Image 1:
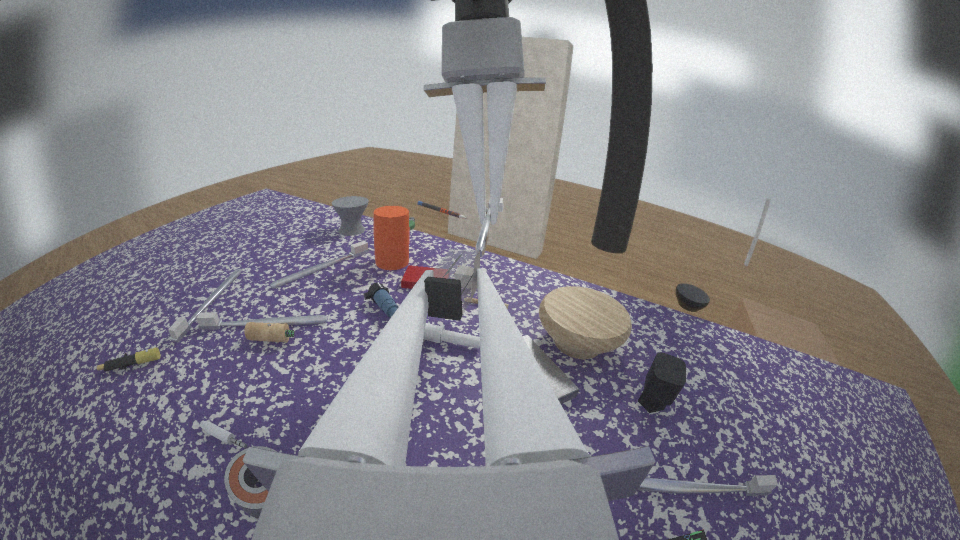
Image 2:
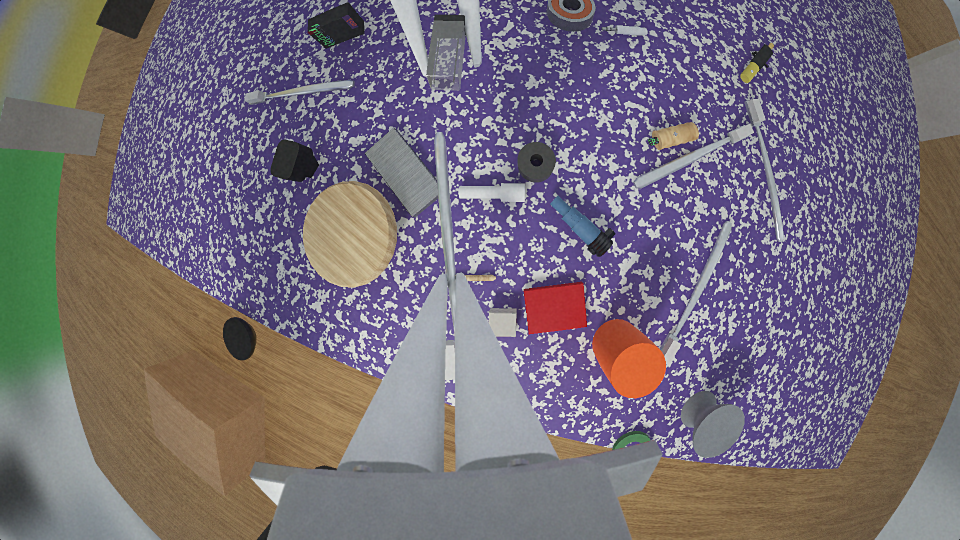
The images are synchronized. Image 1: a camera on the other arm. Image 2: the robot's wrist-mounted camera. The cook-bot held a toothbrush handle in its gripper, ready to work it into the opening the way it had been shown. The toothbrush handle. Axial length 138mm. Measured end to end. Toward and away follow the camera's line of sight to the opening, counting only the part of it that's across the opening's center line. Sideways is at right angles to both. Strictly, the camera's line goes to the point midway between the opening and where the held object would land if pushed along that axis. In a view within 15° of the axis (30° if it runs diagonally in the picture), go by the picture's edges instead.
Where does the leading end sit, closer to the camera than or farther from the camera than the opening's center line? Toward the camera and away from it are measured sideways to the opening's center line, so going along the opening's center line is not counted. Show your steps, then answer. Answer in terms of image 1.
Image 1: leading end at (479, 253), opening at (466, 265)
Image 2: leading end at (439, 133), opening at (443, 83)
Let g be the gap along the axis, d the offset away from image 1's camera, and s the offset to the right in image 1
s ≈ 2.7 mm
In image 1 it looks 10.8 mm out along the axis: 0.5 g - 0.86 d + 0.01 s = 10.8
In image 2 it looks 27.2 mm out along the axis: 0.92 g + 0.31 d + 0.26 s = 27.2
Solving: g = 27.6 mm, d = 3.5 mm
Answer: Farther
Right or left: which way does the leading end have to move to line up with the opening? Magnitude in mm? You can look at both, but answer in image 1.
Left, 2.7 mm
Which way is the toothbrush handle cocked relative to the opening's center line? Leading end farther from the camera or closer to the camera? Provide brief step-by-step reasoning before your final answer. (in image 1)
Leading end at (479, 253)
50 mm back along its center line: (485, 229)
If it were straight, that would be at (495, 228)
The difference has a component of 5.5 px farther from the camera
At about 1.18 px/mm, that's 5.5 / 1.18 = 4.7 mm
Its back end leans asin(4.7 / 50) = 5° that way, so its leading end points closer to the camera
Answer: Closer
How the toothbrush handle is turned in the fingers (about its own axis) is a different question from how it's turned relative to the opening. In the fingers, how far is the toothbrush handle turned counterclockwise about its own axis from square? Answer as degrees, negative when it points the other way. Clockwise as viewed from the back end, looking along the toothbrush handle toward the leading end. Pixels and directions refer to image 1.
0
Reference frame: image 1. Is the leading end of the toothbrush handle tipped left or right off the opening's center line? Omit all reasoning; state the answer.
Right
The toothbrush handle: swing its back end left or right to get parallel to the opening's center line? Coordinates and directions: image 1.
Right
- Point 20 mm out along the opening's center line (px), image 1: (475, 251)
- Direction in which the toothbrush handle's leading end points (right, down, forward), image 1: [-0.10, 0.43, -0.90]
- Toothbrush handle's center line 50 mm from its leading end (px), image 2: (446, 224)
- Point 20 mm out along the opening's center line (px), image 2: (440, 117)
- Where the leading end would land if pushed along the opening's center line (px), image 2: (444, 86)
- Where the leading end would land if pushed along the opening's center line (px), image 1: (467, 272)
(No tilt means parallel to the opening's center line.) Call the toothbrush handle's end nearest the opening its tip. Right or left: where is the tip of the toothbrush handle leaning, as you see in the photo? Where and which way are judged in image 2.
left
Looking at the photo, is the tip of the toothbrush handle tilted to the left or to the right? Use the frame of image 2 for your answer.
To the left.
